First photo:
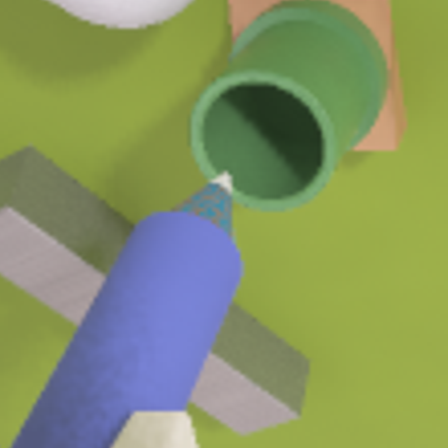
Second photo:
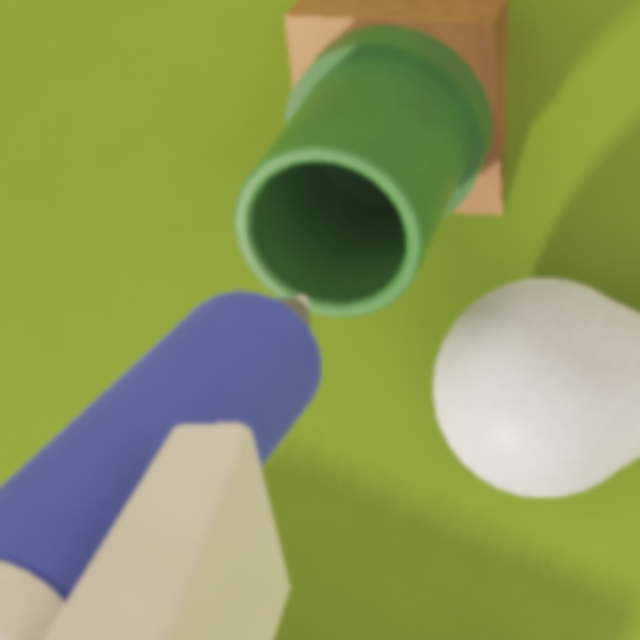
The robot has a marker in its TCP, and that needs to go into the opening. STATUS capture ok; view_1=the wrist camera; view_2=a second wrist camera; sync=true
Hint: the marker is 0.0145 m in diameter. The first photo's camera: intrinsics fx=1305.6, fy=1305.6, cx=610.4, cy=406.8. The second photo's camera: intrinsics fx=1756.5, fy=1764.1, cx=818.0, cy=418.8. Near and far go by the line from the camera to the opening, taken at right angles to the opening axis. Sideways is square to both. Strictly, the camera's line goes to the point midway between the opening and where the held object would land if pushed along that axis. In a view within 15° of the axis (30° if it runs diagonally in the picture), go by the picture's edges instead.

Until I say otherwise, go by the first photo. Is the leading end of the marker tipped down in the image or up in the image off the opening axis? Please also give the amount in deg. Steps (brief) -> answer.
Leading end at (225, 177)
50 mm back along its center line: (111, 408)
If it were straight, that would be at (102, 341)
The difference has a component of 72.7 px down in the image
At about 8.14 px/mm, that's 72.7 / 8.14 = 8.9 mm
Its rear end leans asin(8.9 / 50) = 10° that way, so its leading end points up in the image
=> 10 deg up
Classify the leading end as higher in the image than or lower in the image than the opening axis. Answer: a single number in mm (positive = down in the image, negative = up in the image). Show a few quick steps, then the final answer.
Leading end at (225, 177), opening at (262, 143)
Gap along the axis ≈ 16.2 mm
Pushed straight in, it lands at (254, 140)
Its miss has a component of 3.4 px up in the image
Scale that way ≈ 6.42 px/mm
Offset = 3.4 / 6.42 = 0.5 mm
=> -0.5
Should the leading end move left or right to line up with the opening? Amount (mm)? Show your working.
Leading end at (225, 177), opening at (262, 143)
Gap along the axis ≈ 16.2 mm
Pushed straight in, it lands at (254, 140)
Its miss has a component of 7.8 px left
Scale that way ≈ 6.56 px/mm
Offset = 7.8 / 6.56 = 1.2 mm
=> 1.2 mm right
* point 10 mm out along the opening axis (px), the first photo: (245, 166)
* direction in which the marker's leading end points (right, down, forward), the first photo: [0.03, -0.65, 0.76]
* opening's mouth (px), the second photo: (327, 235)
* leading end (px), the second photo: (302, 301)
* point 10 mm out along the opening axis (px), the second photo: (306, 273)
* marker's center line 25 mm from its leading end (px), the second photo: (235, 376)
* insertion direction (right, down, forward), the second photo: [0.01, -0.51, 0.86]
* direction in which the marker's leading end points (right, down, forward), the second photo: [-0.01, -0.35, 0.94]
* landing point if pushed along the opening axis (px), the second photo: (338, 239)
